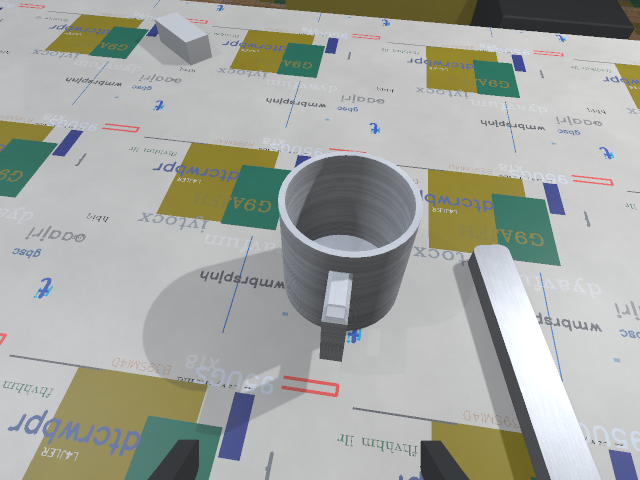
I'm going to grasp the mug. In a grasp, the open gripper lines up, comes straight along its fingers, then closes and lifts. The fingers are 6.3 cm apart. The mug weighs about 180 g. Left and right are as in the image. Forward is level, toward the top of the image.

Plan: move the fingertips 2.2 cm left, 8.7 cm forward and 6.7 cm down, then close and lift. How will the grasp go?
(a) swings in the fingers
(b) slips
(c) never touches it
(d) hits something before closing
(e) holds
d

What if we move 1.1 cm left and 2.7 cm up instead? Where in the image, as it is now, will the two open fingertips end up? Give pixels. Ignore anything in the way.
[129, 426] and [398, 427]
